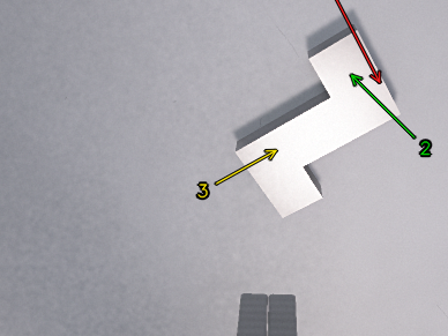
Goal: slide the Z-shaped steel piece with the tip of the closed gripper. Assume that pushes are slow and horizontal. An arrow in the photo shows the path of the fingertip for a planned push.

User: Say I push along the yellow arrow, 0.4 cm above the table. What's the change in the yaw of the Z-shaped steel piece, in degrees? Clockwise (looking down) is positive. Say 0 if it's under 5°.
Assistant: 0
